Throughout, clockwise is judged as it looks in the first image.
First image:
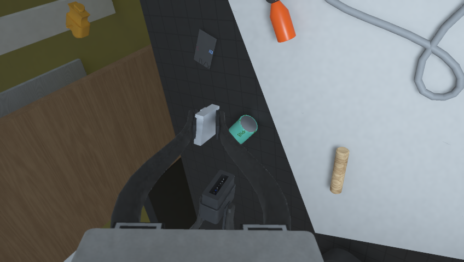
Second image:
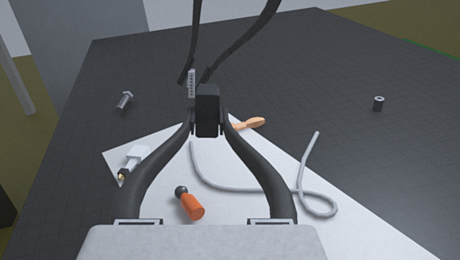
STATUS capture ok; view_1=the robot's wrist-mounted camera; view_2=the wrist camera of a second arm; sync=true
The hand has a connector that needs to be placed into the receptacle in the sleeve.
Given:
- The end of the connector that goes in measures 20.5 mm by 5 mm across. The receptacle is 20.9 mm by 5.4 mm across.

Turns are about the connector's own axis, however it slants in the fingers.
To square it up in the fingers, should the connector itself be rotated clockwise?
no
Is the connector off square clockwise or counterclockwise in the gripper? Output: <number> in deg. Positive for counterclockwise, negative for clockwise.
-27
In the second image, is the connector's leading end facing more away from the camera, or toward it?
toward
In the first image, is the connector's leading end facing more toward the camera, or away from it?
away
